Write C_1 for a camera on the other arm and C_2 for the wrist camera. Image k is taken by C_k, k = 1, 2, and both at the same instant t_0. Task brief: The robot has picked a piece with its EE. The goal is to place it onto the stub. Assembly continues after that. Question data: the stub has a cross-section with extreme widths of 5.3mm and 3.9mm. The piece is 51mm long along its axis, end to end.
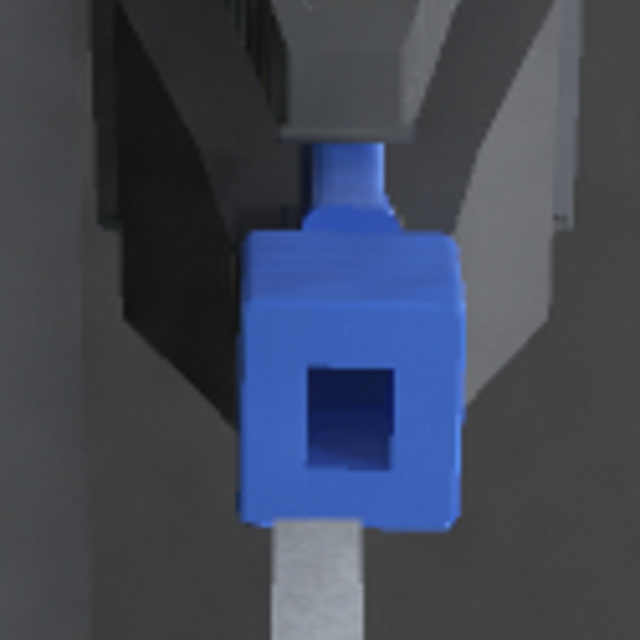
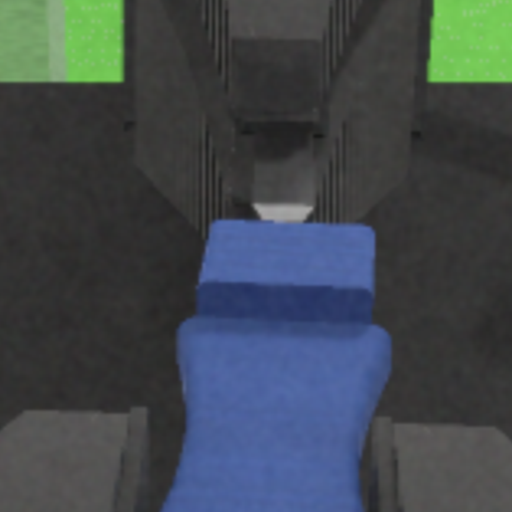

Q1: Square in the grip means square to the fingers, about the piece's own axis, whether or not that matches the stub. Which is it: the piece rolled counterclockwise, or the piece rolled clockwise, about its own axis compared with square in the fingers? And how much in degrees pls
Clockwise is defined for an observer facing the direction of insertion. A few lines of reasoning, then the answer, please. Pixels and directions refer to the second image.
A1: Across its leading end, its midline runs from [211, 281] to [373, 288]
Square in the fingers, that would run from [211, 280] to [372, 290]
So it's rolled about 1° counterclockwise
=> Counterclockwise, 1 degree
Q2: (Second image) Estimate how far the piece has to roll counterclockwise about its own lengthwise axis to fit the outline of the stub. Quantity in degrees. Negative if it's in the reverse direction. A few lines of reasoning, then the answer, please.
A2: Across its leading end, its midline runs from [211, 281] to [373, 288]
Matched to the stub, that would run from [211, 280] to [372, 290]
So it's rolled about 1° counterclockwise
=> -1
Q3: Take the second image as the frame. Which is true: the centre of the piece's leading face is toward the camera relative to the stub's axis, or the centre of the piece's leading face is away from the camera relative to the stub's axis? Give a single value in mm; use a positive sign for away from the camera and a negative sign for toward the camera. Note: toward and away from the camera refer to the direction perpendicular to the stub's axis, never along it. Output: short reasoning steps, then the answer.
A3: The second image: leading end at [291, 285], stub at [282, 231]
The first image: leading end at [350, 419], stub at [317, 556]
Let g be the gap along the axis, d the offset away from the second image's camera, and s the offset to the right in the second image
s ≈ 0.8 mm
In the second image it looks 4.1 mm out along the axis: 0.48 g + 0.88 d - 0.01 s = 4.1
In the first image it looks 1.7 mm across the axis (right is positive): -1.0 d + 0.02 s = 1.7
Solving: g = 11.6 mm, d = -1.7 mm
=> -1.7
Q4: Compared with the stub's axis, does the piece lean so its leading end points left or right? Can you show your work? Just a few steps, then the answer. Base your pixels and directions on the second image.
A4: Leading end at [291, 285]
20 mm back along its center line: [273, 437]
If it were straight, that would be at [290, 438]
The difference has a component of 16.6 px left
At about 14.85 px/mm, that's 16.6 / 14.85 = 1.1 mm
Its tail end leans asin(1.1 / 20) = 3° that way, so its leading end points right
=> Right
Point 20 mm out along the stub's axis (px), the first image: [317, 355]
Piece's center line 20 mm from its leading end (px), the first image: [345, 265]
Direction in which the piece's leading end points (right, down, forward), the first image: [0.00, 0.35, -0.94]
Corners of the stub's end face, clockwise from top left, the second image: [263, 220], [302, 221], [301, 242], [262, 240]
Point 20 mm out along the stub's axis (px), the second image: [279, 362]
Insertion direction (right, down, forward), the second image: [0.01, -0.39, 0.92]
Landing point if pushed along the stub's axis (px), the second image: [292, 214]
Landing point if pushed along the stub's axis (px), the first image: [353, 542]
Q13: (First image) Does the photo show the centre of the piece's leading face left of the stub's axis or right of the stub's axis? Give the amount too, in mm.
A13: Right, 1.7 mm
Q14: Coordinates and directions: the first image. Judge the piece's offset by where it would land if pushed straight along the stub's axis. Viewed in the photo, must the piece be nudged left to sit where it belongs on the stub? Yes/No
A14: Yes
